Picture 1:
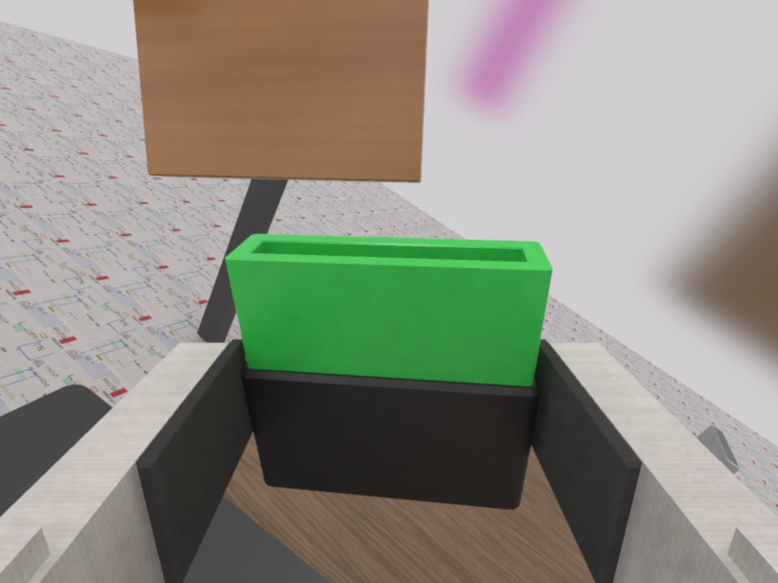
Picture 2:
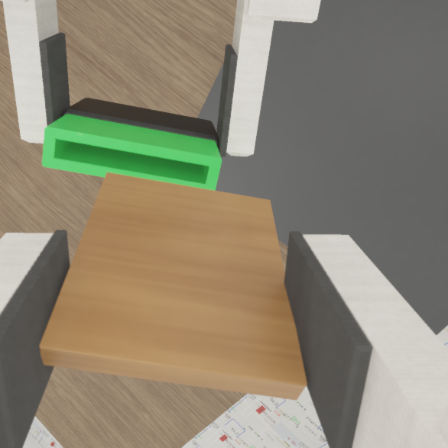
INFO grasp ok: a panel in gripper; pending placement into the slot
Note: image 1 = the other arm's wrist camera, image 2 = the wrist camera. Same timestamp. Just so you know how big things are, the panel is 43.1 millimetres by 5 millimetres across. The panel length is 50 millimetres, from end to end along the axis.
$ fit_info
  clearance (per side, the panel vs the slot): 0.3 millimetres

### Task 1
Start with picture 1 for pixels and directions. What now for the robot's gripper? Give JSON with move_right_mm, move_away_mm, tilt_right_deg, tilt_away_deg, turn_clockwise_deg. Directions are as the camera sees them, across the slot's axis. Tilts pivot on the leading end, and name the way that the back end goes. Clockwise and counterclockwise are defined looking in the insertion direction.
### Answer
{"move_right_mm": 15.2, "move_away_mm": -6.5, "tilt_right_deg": -5, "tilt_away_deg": -15, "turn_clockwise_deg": 1}
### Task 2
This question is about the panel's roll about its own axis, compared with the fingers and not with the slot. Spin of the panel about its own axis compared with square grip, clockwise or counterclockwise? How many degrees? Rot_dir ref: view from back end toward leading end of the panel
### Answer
Clockwise, 9°
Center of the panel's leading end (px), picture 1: x=285, y=179
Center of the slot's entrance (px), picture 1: x=386, y=250
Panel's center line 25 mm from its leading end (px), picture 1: x=281, y=3
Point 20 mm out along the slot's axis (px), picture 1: x=383, y=116
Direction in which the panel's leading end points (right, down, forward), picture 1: [-0.03, 0.98, 0.21]
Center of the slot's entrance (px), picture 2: x=132, y=162
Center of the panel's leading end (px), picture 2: x=187, y=193
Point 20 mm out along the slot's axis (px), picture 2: x=122, y=185
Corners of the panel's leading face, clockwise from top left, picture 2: x=106, y=171, x=270, y=199, x=264, y=214, x=105, y=187
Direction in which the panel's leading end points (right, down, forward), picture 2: [0.05, -0.57, 0.82]
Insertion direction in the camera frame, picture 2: [-0.02, -0.33, 0.94]
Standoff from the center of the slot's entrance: 11 mm
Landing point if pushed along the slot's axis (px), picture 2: x=187, y=180
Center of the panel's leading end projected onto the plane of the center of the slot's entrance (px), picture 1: x=293, y=241
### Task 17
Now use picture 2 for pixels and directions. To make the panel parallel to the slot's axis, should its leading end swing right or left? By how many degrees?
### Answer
Left, 1°
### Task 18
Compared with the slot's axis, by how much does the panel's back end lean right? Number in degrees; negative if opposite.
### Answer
-1
